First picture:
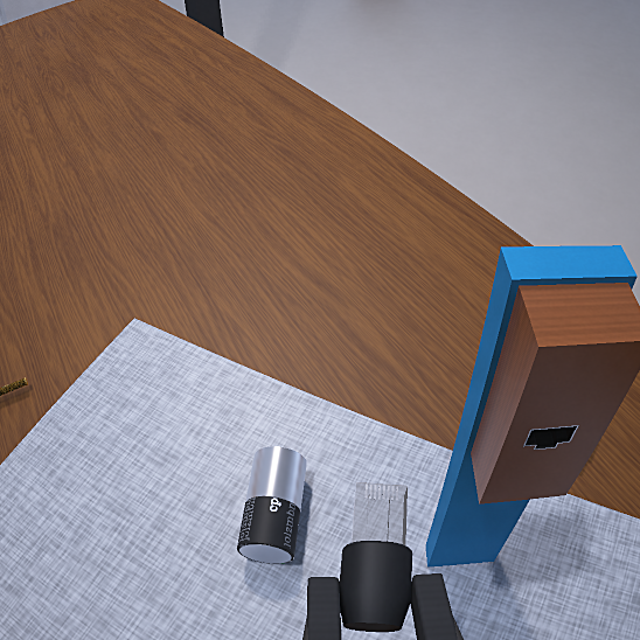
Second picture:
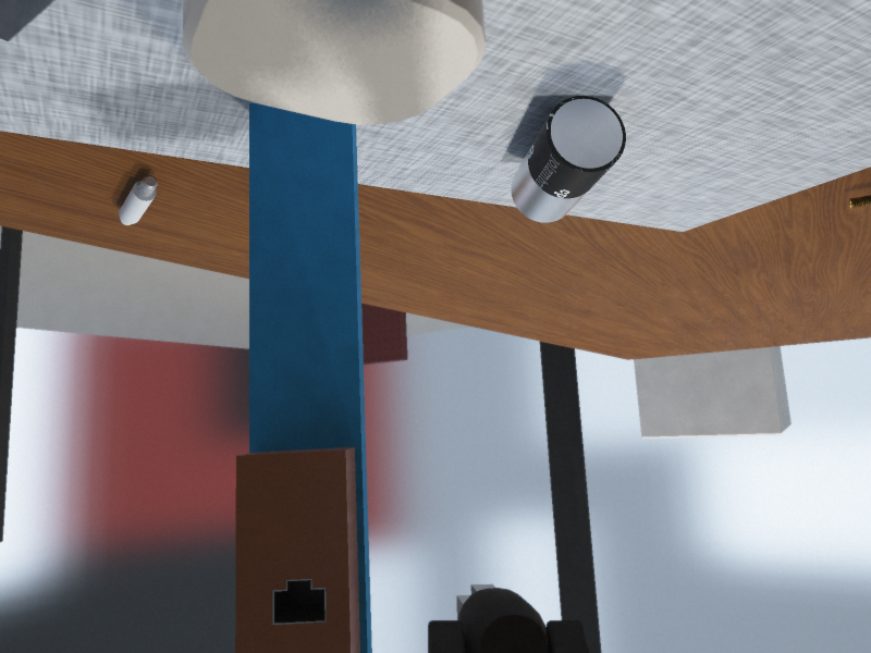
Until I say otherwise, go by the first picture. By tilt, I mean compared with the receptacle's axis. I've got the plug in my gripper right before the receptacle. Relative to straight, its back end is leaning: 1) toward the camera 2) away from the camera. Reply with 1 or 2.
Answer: 2
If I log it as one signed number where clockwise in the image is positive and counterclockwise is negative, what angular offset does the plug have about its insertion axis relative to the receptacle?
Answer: 3°
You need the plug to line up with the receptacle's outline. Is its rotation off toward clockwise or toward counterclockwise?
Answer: It's off toward clockwise.
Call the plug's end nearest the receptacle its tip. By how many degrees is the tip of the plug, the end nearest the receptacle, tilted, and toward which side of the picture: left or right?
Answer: 7° to the right
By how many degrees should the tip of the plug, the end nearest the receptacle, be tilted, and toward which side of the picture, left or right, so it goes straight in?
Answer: 7° to the left
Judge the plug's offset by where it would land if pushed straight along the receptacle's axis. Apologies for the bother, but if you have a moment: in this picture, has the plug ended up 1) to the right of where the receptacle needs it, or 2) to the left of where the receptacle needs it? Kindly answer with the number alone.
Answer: 2
